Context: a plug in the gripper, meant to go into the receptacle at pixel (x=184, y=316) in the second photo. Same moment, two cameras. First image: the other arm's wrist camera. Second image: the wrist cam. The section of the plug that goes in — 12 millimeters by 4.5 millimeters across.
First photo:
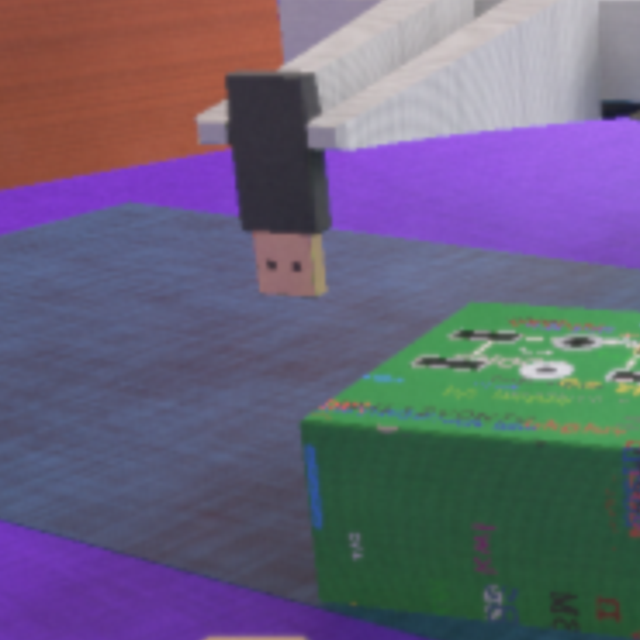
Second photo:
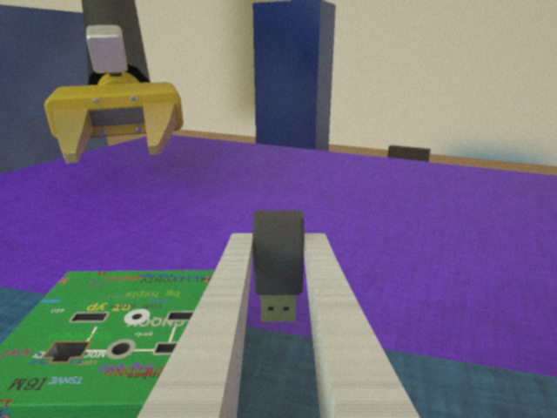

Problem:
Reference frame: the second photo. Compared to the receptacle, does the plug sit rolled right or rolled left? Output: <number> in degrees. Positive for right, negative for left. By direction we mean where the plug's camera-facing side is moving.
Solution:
-1
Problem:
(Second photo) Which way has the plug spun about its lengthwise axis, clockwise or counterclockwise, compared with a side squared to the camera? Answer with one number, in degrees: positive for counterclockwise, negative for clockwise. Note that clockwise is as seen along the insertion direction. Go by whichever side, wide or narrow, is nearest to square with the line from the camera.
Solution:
0
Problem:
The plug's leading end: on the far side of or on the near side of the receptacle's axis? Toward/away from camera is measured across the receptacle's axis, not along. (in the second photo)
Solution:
near side
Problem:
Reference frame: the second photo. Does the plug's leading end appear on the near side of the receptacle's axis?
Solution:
yes
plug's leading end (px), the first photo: [293, 293]
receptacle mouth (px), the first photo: [449, 363]
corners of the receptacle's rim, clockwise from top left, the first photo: [413, 364], [423, 357], [486, 361], [476, 369]
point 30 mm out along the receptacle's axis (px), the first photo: [438, 194]
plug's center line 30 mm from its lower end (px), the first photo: [276, 130]
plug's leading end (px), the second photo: [278, 318]
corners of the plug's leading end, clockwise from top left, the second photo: [261, 314], [295, 314], [295, 322], [261, 322]
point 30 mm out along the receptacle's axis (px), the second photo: [176, 247]
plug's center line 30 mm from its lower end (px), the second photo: [278, 242]
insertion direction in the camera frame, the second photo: [0.00, 0.93, 0.38]
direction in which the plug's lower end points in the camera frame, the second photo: [0.00, 0.92, 0.39]
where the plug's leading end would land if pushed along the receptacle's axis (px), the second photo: [278, 335]
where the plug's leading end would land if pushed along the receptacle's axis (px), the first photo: [297, 332]
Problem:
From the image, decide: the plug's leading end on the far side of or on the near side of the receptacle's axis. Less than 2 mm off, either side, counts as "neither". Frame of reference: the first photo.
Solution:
far side
